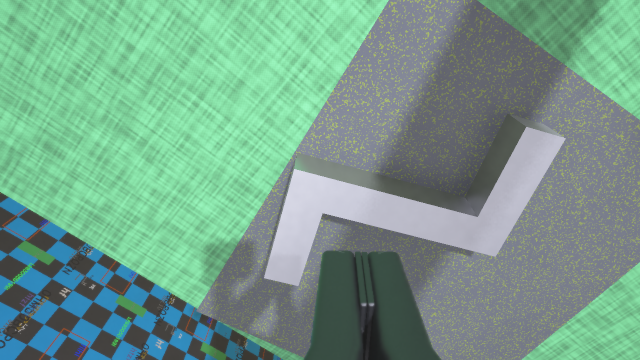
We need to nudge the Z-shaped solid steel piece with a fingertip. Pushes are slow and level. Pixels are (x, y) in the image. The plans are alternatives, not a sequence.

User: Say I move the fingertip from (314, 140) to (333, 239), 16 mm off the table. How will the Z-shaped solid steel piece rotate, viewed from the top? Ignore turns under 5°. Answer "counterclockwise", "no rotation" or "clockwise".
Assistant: counterclockwise

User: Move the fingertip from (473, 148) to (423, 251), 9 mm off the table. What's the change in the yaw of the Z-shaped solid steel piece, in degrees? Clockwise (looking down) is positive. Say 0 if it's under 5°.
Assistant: 32

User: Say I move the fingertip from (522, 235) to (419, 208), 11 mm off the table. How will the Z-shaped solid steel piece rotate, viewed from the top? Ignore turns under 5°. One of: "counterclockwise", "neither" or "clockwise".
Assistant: neither

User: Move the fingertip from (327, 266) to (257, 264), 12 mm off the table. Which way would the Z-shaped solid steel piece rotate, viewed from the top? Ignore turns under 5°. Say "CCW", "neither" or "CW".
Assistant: CW

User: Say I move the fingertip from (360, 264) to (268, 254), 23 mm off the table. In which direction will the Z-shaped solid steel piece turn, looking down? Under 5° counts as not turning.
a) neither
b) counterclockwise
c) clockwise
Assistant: c

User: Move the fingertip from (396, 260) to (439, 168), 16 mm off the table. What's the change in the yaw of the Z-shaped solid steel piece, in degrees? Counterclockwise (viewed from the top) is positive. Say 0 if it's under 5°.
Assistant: 22
